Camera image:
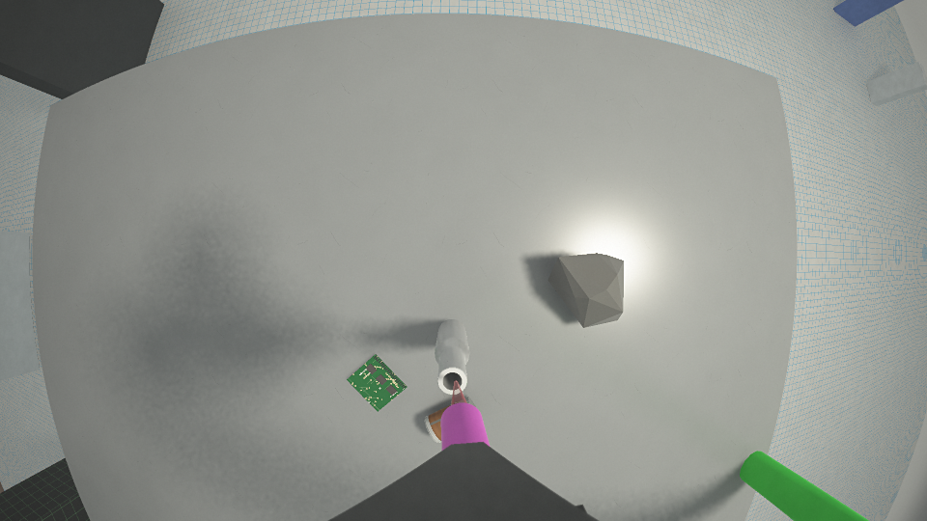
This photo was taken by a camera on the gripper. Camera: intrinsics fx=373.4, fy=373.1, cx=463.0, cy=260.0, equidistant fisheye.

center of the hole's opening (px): (452,381)
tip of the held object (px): (455,382)
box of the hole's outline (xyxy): [442, 372, 462, 390]
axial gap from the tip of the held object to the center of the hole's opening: 11.7 mm
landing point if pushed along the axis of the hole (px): (455,375)
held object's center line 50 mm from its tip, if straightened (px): (457,422)
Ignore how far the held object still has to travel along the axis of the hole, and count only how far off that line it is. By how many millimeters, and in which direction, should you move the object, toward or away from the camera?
3.4 mm away from the camera
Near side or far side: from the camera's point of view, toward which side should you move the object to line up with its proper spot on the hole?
Far side
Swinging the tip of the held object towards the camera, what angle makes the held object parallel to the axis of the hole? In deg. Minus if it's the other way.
-2
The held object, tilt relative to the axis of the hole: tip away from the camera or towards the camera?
towards
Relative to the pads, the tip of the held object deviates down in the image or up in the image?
up
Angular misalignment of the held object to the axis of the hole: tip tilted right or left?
left
